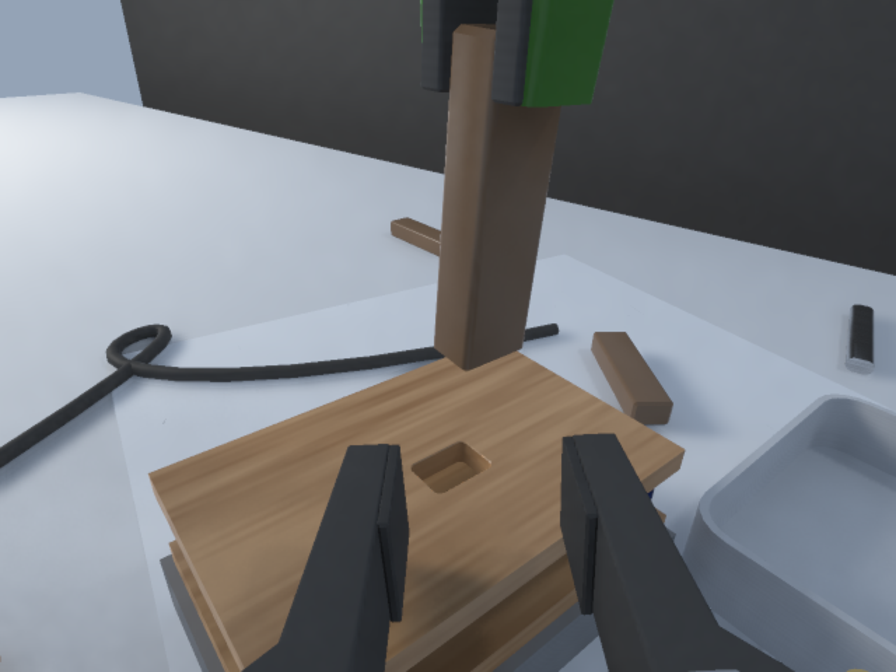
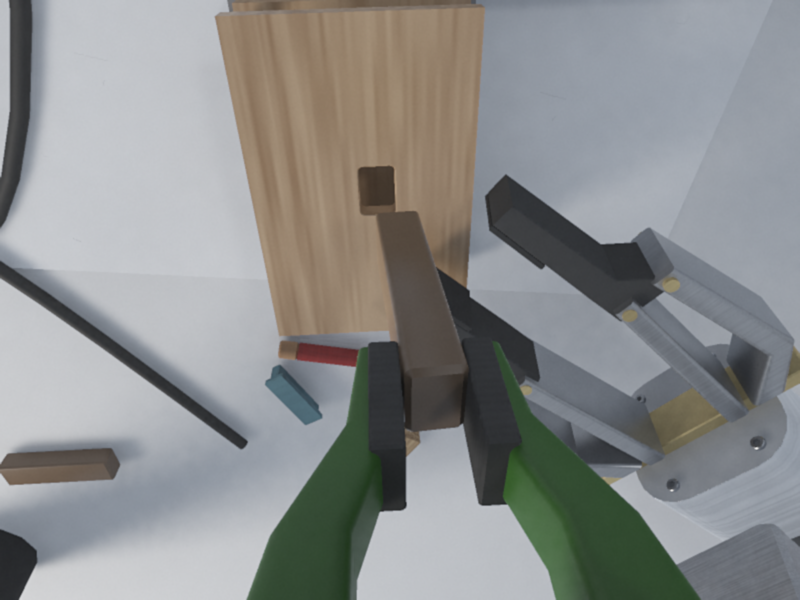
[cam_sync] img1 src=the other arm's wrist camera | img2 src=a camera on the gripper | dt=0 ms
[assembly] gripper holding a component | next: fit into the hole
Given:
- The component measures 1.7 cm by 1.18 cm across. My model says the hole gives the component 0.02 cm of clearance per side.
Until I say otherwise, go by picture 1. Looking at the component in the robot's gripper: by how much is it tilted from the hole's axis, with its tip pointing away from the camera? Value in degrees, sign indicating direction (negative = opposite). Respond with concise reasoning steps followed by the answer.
If it were straight, the component would be seen about 60° from end-on
It's seen about 57° from end-on
Its rear end leans 60 - 57 = 3° towards the camera, so its tip points away from the camera
So: +3
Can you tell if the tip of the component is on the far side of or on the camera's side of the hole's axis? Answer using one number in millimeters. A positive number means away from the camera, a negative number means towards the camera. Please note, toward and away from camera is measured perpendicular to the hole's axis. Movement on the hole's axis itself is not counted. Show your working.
Picture 1: tip at (478, 350), hole at (451, 465)
Picture 2: tip at (397, 237), hole at (377, 191)
Let g be the gap along the axis, d the offset away from picture 1's camera, and s the offset to the right in picture 1
s ≈ 4.9 mm
In picture 1 it looks 24.5 mm out along the axis: 0.75 g + 0.66 d - 0.01 s = 24.5
In picture 2 it looks 12.7 mm out along the axis: 0.42 g - 0.6 d - 0.68 s = 12.7
Solving: g = 34.8 mm, d = -2.4 mm
So: -2.4
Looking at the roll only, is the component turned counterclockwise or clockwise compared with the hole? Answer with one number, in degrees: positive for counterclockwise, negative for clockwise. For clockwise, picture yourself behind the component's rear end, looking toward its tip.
-1
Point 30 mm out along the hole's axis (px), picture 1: (455, 363)
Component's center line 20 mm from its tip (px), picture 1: (487, 267)
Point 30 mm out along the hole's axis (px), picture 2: (379, 236)
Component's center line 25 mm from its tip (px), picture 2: (409, 289)
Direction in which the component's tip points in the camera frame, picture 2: [-0.12, -0.59, 0.80]
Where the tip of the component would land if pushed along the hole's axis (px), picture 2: (391, 184)
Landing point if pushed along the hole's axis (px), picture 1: (470, 473)
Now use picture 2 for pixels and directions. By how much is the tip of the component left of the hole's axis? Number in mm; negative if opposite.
-5.0
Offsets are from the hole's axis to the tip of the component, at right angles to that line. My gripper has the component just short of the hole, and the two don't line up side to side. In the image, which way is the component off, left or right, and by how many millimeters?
Right, 5.0 mm
